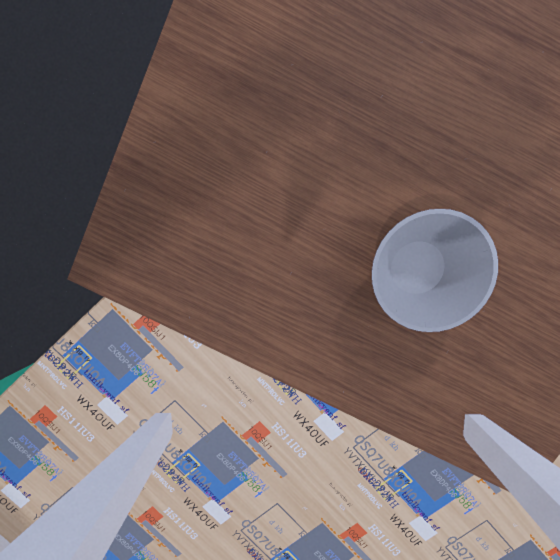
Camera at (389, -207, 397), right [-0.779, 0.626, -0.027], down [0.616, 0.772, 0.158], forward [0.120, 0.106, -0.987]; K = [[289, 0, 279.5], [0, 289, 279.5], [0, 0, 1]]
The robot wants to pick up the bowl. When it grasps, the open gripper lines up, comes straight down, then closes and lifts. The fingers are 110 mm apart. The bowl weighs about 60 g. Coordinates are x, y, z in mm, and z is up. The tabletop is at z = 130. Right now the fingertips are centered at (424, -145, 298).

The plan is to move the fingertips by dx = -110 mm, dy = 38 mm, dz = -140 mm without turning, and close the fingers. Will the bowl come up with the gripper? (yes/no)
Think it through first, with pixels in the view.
Open fingertips: (366, 273) and (501, 271)
Their height above the table: 28 mm
Way in: clear.
The fingers overlap it by 7 mm from their tips.
Width at the pads: 98 mm
Once gripped, the pads press on it head-on.
Weight: about 60 g
Center of mass: (423, 269), 3 mm horizontally from the middle of where it's gripped
The pads can hold that.
Answer: yes
